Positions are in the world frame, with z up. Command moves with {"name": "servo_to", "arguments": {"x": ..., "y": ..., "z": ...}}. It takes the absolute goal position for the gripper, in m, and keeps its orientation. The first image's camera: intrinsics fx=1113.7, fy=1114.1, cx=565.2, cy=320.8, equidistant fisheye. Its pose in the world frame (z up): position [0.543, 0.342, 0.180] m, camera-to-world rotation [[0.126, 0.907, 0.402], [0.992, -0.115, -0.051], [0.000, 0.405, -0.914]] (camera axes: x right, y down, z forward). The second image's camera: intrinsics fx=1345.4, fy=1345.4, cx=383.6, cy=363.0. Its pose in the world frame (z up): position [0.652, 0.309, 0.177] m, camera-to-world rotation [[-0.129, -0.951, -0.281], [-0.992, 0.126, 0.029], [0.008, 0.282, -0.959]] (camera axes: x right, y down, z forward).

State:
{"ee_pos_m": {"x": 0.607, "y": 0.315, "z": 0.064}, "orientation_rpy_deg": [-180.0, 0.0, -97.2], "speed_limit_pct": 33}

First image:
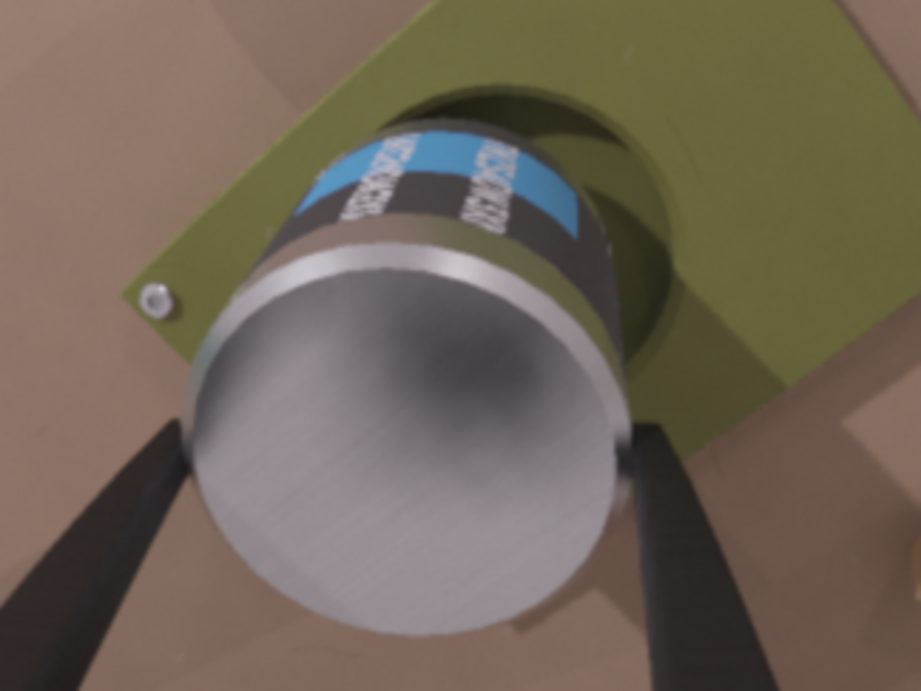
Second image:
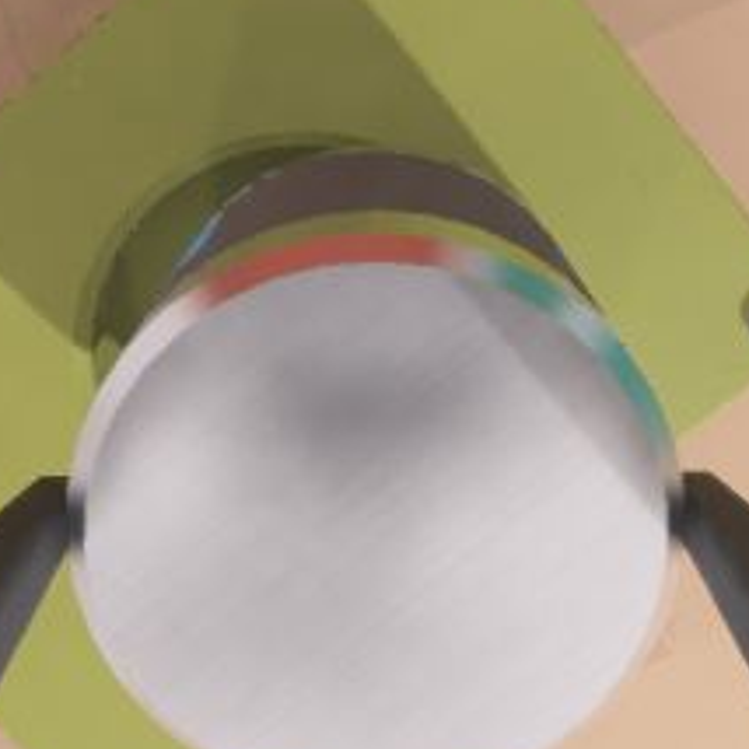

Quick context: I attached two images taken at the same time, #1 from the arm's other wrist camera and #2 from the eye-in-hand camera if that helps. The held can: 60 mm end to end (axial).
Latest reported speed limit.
33%
